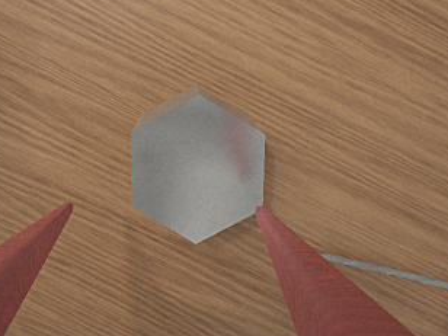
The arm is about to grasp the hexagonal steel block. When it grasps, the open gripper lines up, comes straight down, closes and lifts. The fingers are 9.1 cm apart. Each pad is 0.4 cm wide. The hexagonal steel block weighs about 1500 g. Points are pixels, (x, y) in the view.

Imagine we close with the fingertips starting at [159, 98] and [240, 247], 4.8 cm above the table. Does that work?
No.
